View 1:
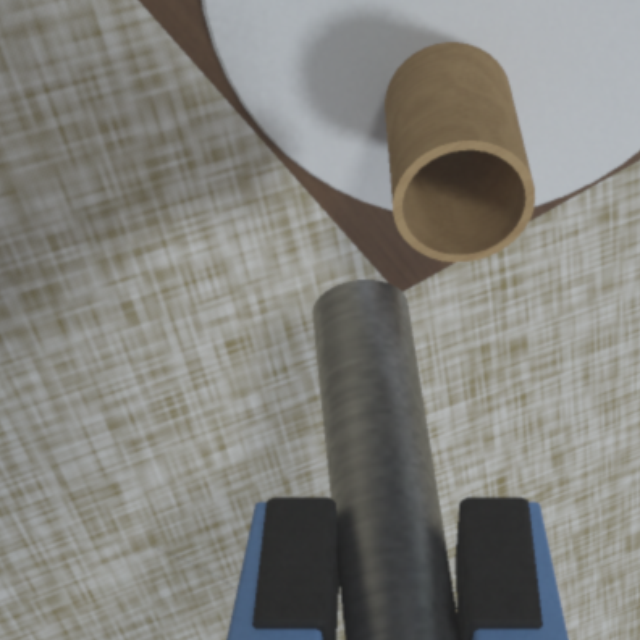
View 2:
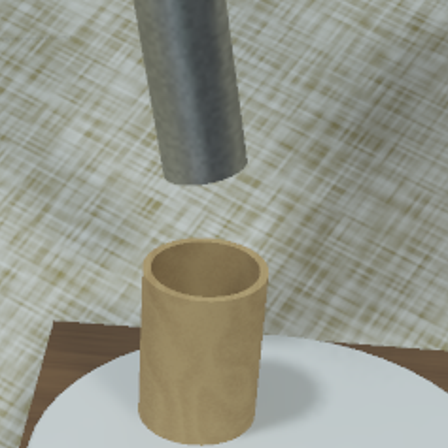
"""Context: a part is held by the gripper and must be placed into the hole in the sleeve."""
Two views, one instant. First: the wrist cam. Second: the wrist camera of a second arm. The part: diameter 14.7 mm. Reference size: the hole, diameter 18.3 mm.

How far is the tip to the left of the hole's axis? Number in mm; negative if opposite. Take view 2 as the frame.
1.1

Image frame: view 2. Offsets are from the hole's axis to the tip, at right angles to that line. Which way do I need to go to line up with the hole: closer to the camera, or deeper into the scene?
Closer to the camera.

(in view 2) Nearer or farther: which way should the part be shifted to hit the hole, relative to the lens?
Nearer
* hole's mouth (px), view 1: (464, 204)
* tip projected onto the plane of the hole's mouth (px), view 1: (359, 277)
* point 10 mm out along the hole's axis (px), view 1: (470, 246)
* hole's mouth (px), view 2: (205, 268)
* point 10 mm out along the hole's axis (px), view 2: (209, 212)

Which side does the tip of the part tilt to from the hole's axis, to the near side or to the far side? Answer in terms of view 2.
near side
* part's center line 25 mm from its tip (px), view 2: (182, 17)

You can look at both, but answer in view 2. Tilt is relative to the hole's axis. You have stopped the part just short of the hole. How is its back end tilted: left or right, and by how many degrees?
Left, 12.0°

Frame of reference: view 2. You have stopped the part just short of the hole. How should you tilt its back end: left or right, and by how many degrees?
Right, 12.0°
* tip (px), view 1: (360, 310)
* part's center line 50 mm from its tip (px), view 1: (400, 622)
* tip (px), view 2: (205, 167)
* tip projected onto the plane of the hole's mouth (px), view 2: (202, 210)

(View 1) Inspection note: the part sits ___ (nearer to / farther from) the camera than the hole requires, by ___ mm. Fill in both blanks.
Farther from, 11.5 mm
